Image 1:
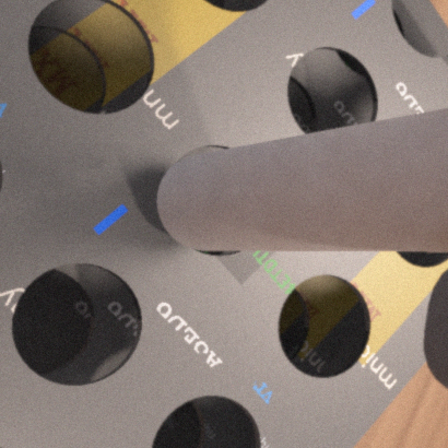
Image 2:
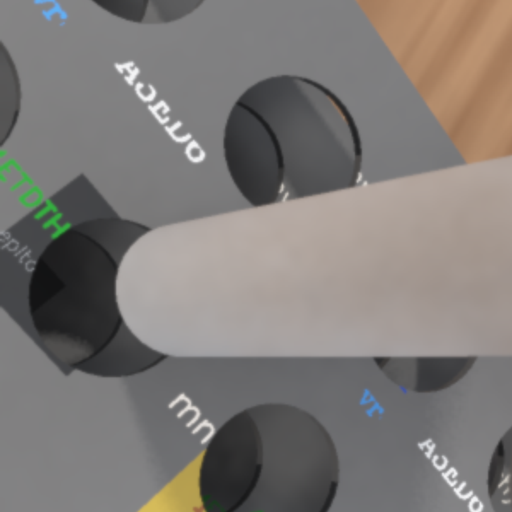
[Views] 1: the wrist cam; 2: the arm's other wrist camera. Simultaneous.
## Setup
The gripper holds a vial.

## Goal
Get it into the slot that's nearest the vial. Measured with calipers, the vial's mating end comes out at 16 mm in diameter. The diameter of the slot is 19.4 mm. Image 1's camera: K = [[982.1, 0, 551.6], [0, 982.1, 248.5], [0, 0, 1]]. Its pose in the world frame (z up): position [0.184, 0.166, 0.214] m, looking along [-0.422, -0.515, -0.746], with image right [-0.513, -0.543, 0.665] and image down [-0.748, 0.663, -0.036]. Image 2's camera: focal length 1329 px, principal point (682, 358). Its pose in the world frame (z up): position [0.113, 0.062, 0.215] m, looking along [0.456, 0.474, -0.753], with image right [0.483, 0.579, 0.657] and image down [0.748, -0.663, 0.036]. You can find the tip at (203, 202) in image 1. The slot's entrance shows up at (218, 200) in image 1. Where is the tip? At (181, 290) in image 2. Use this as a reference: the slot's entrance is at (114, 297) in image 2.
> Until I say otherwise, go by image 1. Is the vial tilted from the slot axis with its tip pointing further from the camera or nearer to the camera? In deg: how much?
1° further
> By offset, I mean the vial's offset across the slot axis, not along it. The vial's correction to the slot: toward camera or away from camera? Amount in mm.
Away from camera, 5.6 mm.
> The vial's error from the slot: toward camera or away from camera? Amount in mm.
Toward camera, 5.6 mm.
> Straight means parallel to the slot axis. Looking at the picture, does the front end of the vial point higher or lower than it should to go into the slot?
higher
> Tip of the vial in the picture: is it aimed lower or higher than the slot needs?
higher
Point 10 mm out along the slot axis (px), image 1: (243, 196)
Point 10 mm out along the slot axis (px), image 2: (143, 298)
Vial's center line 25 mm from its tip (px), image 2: (270, 281)
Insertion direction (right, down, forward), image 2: [-0.66, -0.04, 0.75]
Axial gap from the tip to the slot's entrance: 7.0 mm
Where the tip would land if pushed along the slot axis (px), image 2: (160, 290)
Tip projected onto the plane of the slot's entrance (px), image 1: (187, 205)
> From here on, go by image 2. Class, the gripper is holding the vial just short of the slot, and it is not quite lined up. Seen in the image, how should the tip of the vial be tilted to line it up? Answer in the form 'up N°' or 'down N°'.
up 2°
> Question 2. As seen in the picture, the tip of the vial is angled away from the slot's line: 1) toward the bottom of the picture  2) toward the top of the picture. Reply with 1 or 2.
1
